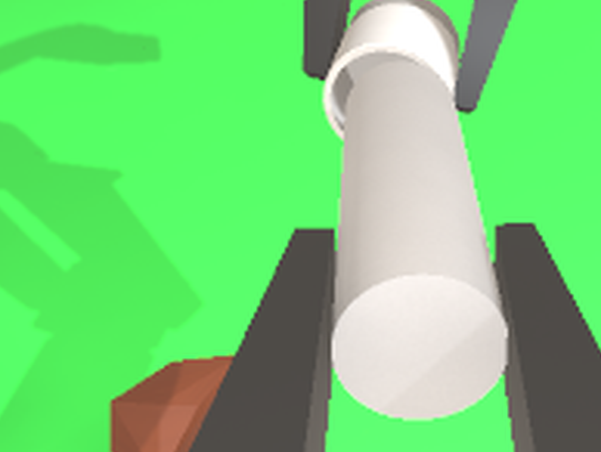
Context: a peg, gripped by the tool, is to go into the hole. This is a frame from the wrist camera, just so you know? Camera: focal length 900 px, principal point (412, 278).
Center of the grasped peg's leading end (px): (400, 114)
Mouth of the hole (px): (386, 104)
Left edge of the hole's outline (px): (331, 88)
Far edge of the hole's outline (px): (373, 151)
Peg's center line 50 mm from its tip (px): (407, 201)
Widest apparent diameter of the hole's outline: 114 px
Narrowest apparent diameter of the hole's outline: 100 px
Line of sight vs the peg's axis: 21°
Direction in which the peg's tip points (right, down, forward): [-0.04, -0.52, 0.85]
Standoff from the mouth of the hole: 5.3 mm
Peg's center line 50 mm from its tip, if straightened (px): (371, 227)
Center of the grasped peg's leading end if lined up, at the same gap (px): (383, 114)
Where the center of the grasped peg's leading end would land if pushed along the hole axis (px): (403, 105)
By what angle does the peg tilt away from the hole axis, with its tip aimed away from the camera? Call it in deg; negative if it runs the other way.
10
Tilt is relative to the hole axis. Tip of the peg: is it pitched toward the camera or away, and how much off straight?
Away, 10°
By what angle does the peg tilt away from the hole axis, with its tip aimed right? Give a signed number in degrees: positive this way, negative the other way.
-7
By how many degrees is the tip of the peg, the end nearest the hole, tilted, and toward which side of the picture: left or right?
7° to the left
